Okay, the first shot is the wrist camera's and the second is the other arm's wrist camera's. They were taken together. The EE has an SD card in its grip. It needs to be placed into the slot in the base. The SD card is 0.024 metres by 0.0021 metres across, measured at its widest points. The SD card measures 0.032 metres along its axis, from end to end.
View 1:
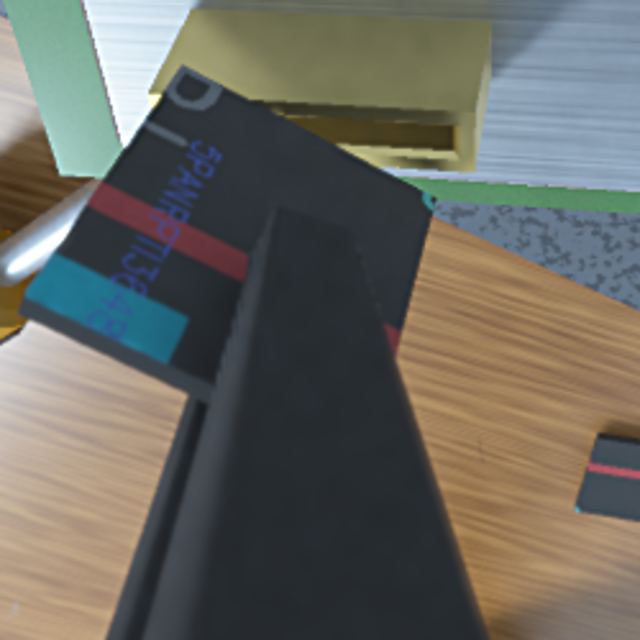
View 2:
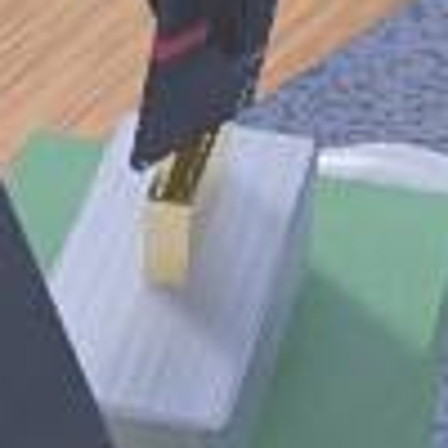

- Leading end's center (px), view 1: (307, 140)
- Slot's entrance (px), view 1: (311, 133)
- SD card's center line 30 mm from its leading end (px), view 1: (205, 368)
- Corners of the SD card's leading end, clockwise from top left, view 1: (182, 62), (437, 196), (426, 214), (174, 83)
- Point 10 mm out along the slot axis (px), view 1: (285, 209)
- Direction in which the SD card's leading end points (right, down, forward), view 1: [0.17, -0.64, 0.75]
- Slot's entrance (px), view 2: (191, 143)
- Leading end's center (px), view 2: (191, 137)
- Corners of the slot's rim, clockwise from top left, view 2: (202, 93), (220, 96), (179, 197), (160, 194)
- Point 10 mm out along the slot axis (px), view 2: (194, 84)
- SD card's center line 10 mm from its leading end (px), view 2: (204, 79)
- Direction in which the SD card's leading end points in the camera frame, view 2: [-0.08, 0.70, 0.71]
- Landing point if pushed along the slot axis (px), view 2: (191, 143)
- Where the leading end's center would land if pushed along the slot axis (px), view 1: (310, 133)
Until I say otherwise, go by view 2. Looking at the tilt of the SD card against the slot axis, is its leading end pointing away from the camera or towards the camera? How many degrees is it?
Away, 1°
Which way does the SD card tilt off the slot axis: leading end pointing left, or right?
Left
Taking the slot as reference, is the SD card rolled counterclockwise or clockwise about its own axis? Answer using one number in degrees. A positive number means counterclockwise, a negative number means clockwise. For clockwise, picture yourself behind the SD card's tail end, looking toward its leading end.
-28
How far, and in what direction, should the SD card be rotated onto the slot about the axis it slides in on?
28 degrees counterclockwise
